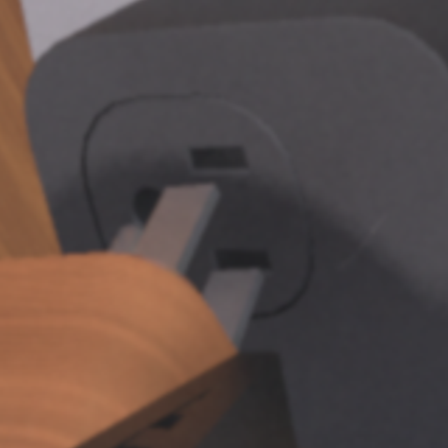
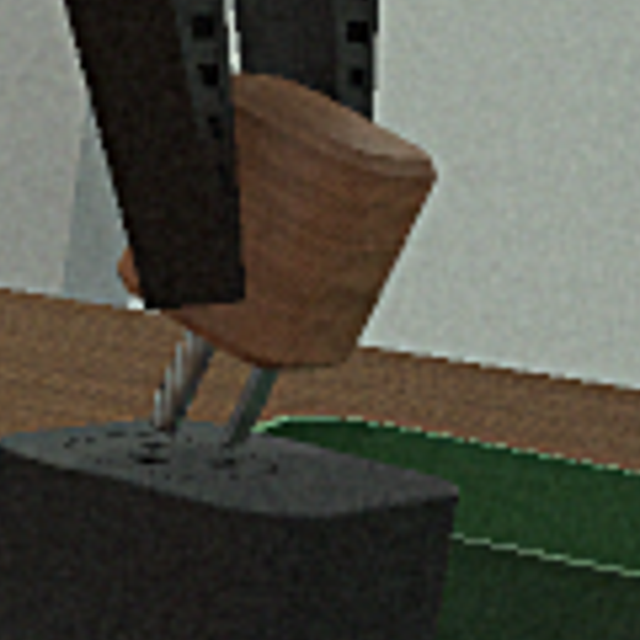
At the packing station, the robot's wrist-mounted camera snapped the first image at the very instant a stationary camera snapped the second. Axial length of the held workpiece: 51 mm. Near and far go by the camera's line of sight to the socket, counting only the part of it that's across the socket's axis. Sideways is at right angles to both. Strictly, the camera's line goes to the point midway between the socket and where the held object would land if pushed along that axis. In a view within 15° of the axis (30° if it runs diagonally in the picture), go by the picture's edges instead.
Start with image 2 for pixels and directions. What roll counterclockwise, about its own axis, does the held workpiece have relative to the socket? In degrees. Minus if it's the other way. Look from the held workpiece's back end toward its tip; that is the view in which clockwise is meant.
3
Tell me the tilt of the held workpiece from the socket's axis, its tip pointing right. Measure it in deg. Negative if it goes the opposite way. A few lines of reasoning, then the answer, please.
Tip at [181, 426]
50 mm back along its center line: [321, 123]
If it were straight, that would be at [228, 93]
The difference has a component of 95.5 px right
At about 6.9 px/mm, that's 95.5 / 6.9 = 13.8 mm
Its back end leans asin(13.8 / 50) = 16° that way, so its tip points left
Answer: -16
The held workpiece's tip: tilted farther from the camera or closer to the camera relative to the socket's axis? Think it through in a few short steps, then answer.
If it were straight, the held workpiece would be seen about 80° from end-on
It's seen about 74° from end-on
Its back end leans 80 - 74 = 6° closer to the camera, so its tip points farther from the camera
Answer: farther
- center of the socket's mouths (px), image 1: [191, 212]
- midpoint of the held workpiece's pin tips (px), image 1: [179, 234]
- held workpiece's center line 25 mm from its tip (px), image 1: [99, 418]
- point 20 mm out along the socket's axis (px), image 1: [101, 301]
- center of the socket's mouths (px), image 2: [171, 456]
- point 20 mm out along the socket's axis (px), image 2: [190, 325]
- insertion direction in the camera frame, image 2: [-0.12, 0.98, 0.17]
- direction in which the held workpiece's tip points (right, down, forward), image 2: [-0.38, 0.88, 0.30]
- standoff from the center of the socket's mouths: 4.7 mm
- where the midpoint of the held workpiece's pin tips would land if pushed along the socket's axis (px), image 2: [177, 457]
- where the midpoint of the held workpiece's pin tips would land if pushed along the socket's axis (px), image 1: [198, 215]
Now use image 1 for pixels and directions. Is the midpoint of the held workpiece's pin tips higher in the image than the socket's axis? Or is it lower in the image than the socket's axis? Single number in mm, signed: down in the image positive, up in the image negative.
0.9
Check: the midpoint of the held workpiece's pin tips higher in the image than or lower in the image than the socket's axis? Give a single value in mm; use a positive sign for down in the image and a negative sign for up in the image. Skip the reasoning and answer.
0.9
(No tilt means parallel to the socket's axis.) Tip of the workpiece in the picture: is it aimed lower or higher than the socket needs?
higher
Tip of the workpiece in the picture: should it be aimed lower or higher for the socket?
lower
